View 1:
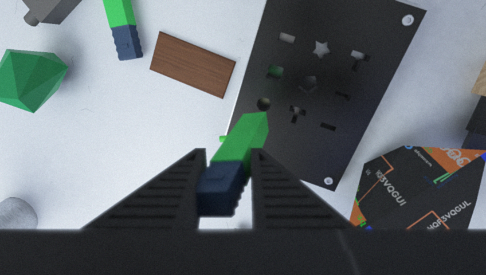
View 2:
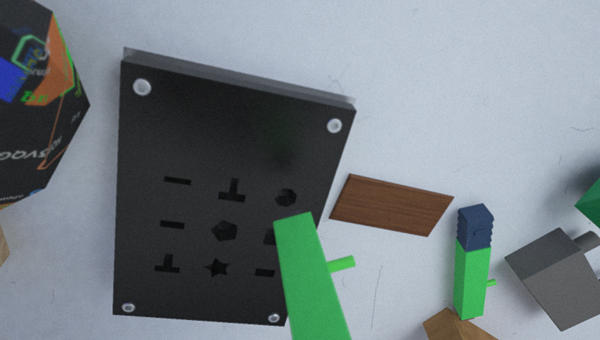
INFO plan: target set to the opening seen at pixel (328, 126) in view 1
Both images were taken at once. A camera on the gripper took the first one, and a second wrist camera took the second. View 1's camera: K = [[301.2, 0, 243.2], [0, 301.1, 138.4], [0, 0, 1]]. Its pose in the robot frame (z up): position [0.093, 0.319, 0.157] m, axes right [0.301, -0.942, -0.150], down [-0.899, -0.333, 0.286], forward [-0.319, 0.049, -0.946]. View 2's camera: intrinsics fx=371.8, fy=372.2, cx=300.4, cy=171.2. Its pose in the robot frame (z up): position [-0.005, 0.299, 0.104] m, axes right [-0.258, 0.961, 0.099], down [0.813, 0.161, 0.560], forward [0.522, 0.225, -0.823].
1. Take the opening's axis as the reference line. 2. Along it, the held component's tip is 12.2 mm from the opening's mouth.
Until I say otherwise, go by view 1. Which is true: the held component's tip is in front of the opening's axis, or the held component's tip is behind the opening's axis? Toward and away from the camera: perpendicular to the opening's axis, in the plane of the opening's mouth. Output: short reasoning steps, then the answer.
View 1: tip at (259, 117), opening at (328, 126)
View 2: tip at (291, 213), opening at (177, 181)
Let g be the gap along the axis, d the offset away from view 1's camera, and s the offset to the right in view 1
s ≈ -32.5 mm
In view 1 it looks -11.7 mm out along the axis: 0.34 g + 0.89 d + 0.3 s = -11.7
In view 2 it looks -0.3 mm out along the axis: 0.53 g - 0.76 d + 0.37 s = -0.3
Solving: g = 12.3 mm, d = -6.9 mm
Answer: In front
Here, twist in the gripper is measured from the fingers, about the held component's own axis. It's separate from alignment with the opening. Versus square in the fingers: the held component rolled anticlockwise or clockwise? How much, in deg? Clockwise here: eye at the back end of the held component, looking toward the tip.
Anticlockwise, 9°
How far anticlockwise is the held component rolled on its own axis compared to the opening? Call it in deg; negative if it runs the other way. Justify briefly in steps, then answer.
Across its tip, its midline runs from (252, 117) to (266, 116)
Matched to the opening, that would run from (252, 114) to (265, 119)
So it's rolled about 26° anticlockwise
Answer: +26
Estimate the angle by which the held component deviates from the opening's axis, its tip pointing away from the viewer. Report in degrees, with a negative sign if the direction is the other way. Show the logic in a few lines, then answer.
If it were straight, the held component would be seen about 19° from end-on
It's seen about 21° from end-on
Its back end leans 21 - 19 = 2° away from the viewer, so its tip points toward the viewer
Answer: -2
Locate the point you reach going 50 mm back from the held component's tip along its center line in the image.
(231, 167)
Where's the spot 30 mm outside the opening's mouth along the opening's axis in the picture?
(334, 152)
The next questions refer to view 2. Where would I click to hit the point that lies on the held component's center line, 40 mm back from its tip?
(319, 330)
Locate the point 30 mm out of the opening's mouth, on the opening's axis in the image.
(155, 248)
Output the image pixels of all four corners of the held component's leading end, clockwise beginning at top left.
(279, 214), (301, 208), (302, 211), (280, 217)
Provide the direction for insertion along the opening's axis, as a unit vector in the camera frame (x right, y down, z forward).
[-0.12, -0.48, 0.87]
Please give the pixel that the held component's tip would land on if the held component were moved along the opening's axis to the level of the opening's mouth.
(287, 190)
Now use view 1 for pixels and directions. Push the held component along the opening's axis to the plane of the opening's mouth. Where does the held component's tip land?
(262, 109)
